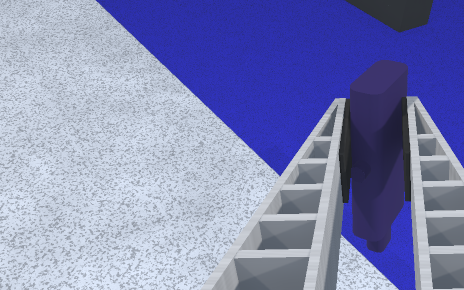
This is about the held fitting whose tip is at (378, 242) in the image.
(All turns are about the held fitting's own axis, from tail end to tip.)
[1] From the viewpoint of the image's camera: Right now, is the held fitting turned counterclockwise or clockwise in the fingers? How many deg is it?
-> 24° clockwise
